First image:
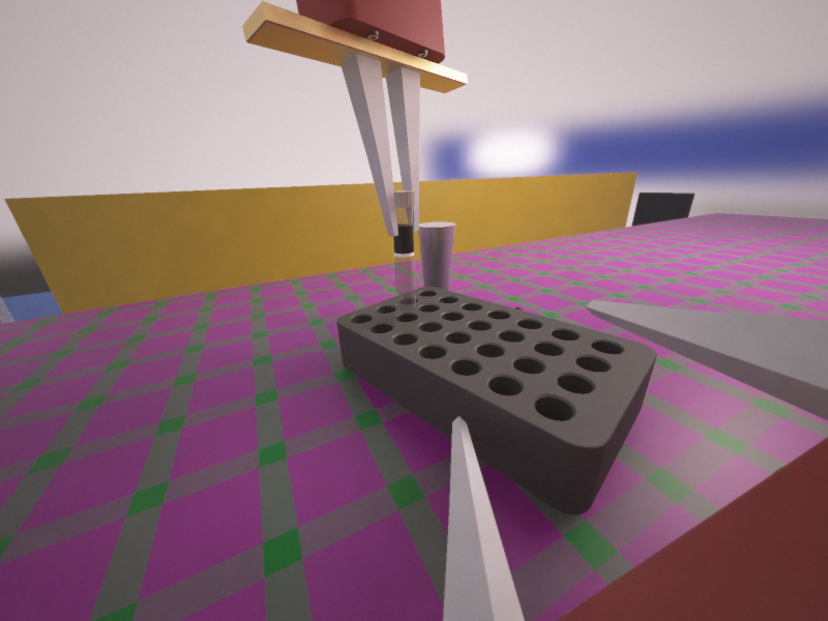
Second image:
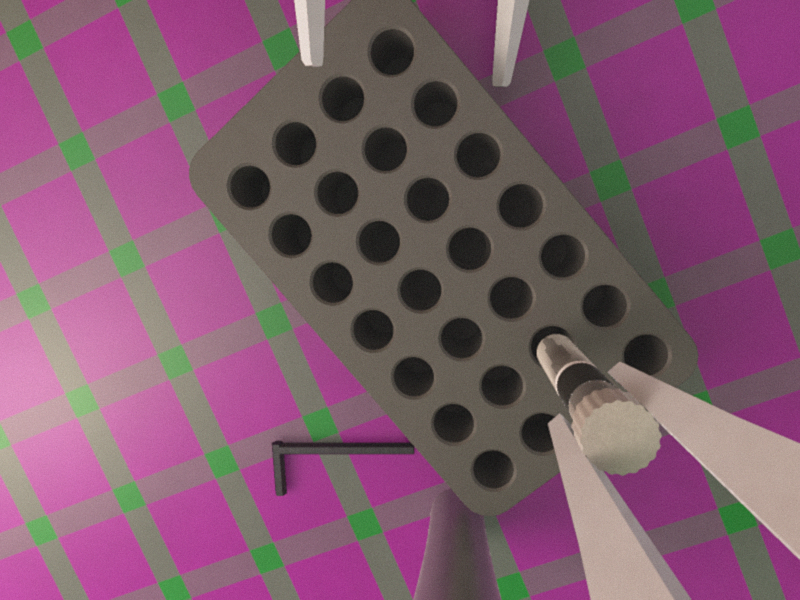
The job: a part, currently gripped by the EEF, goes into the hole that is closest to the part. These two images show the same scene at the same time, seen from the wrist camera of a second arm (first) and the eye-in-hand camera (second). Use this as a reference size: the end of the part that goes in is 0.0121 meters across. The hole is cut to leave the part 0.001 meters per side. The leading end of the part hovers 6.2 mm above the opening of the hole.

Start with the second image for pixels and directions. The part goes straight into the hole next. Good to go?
Yes. It's lined up and straight, so push it straight in.

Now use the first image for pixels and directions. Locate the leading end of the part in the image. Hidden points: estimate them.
[406, 308]

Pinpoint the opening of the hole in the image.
[406, 317]

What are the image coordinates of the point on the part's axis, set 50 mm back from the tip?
[403, 230]

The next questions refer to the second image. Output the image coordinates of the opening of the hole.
[552, 347]

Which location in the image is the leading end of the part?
[555, 352]

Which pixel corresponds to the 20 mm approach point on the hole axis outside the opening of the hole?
[564, 362]

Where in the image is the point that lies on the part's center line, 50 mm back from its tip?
[593, 401]

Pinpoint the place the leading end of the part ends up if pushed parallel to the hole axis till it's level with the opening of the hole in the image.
[552, 347]

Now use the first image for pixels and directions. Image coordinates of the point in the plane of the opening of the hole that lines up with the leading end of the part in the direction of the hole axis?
[406, 316]
